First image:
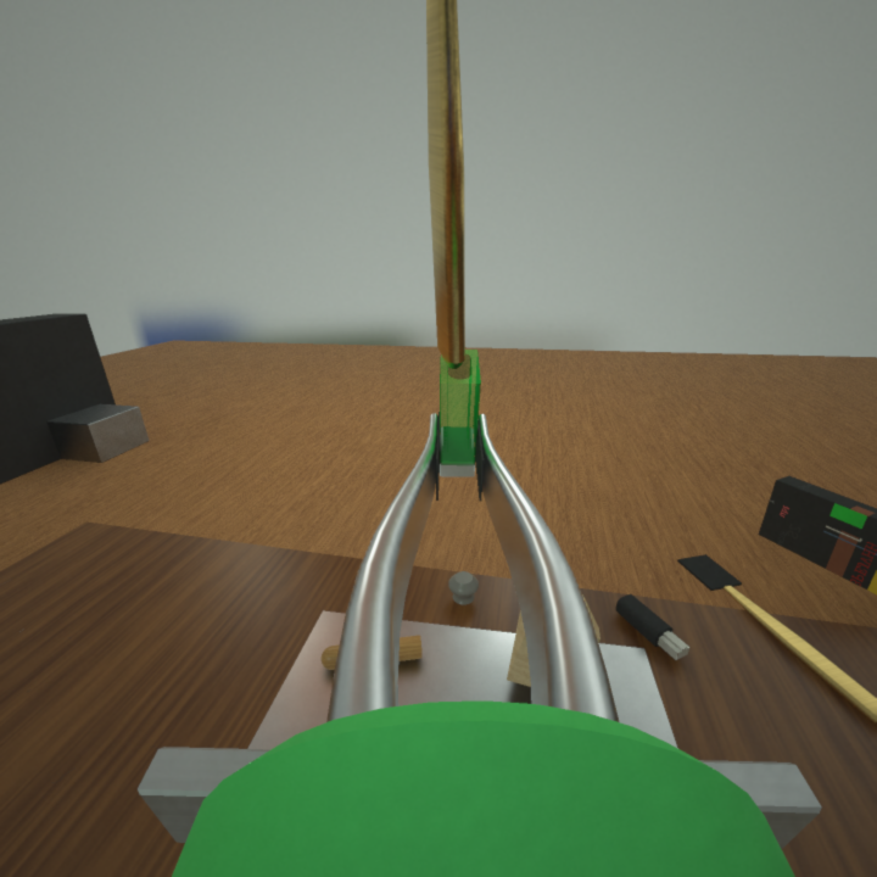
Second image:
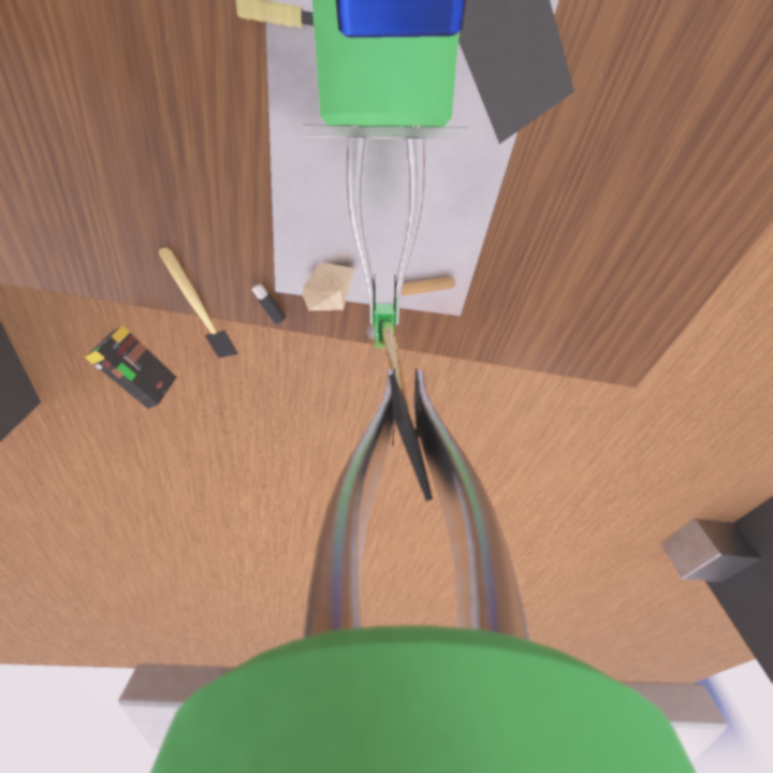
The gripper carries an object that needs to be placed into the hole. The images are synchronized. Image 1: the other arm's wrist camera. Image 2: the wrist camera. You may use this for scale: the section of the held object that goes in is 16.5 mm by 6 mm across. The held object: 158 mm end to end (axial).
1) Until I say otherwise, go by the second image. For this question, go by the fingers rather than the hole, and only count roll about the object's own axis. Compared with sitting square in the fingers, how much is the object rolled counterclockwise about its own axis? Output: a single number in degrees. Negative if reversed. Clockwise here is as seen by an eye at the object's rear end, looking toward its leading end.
20

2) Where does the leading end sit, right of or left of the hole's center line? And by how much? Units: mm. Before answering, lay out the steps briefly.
Leading end at (388, 331), hole at (384, 331)
Gap along the axis ≈ 1.4 mm
Pushed straight in, it lands at (388, 330)
Its miss has a component of 4.4 px right
Scale that way ≈ 1.45 px/mm
Offset = 4.4 / 1.45 = 3.0 mm
Answer: Right, 3.0 mm

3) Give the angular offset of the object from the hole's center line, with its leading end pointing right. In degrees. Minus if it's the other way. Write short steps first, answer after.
Leading end at (388, 331)
50 mm back along its center line: (393, 353)
If it were straight, that would be at (389, 353)
The difference has a component of 3.6 px right
At about 1.77 px/mm, that's 3.6 / 1.77 = 2.0 mm
Its rear end leans asin(2.0 / 50) = 2° that way, so its leading end points left
Answer: -2

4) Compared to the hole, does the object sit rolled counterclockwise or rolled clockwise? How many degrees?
Counterclockwise, 20°
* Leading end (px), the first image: (451, 362)
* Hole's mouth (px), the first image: (459, 365)
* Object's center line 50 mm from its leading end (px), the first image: (446, 202)
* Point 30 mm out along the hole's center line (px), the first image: (462, 280)
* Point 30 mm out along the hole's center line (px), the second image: (384, 343)
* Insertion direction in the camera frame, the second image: [0.00, -0.39, 0.92]
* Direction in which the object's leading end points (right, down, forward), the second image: [-0.04, -0.39, 0.92]
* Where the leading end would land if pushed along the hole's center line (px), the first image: (451, 365)
